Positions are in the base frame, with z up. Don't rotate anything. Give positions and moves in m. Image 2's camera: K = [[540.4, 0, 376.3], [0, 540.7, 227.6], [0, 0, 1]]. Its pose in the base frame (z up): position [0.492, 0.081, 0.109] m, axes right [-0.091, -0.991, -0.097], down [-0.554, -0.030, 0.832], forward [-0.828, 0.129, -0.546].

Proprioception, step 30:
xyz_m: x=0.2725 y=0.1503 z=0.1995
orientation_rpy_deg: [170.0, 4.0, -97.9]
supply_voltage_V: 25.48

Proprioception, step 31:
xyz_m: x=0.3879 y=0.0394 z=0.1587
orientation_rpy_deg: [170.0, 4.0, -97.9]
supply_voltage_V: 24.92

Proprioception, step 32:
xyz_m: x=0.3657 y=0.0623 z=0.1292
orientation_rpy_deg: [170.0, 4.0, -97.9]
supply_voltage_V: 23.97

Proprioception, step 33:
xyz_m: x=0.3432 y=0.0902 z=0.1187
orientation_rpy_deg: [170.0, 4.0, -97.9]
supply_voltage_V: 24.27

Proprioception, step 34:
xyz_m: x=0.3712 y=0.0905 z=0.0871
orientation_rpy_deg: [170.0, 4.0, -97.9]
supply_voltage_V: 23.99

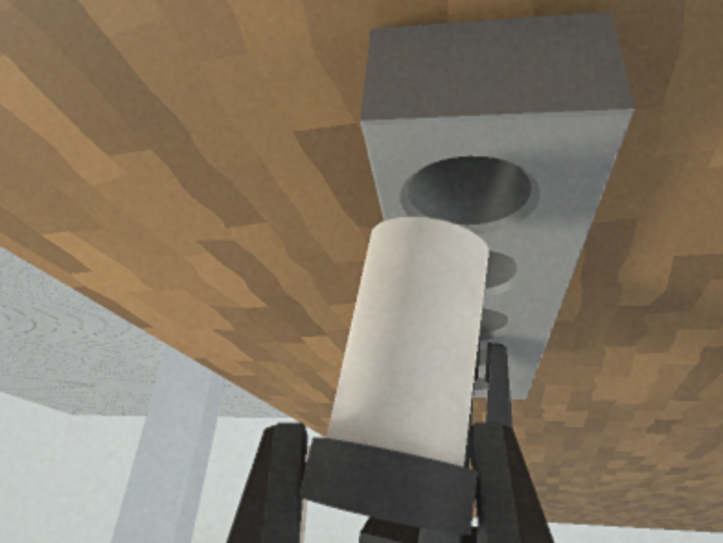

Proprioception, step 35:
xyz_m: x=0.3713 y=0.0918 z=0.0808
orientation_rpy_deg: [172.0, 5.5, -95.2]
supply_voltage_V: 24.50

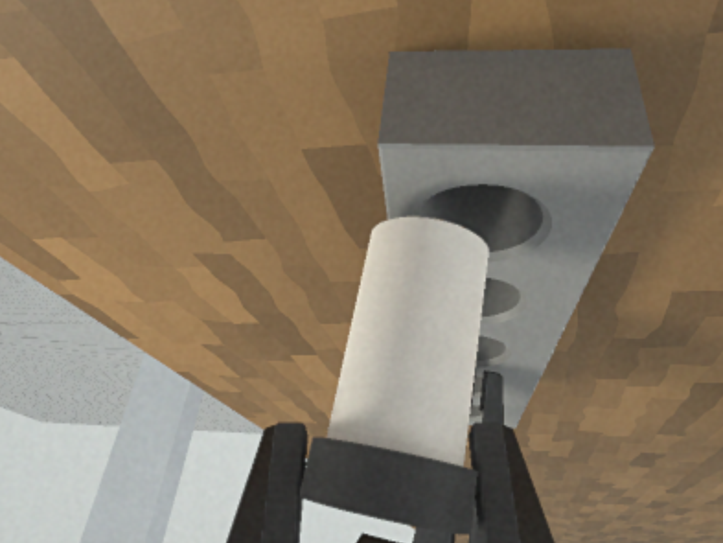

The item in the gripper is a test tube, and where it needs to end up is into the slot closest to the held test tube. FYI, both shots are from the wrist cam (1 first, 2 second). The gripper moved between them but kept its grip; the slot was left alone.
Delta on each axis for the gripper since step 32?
x=0.0056 y=0.0295 z=-0.0484
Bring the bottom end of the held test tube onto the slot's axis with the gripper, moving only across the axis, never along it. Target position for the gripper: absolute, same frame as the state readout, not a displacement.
x=0.3678 y=0.0795 z=0.0808
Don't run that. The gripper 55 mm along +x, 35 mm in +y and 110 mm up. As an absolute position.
x=0.4263 y=0.1268 z=0.1908
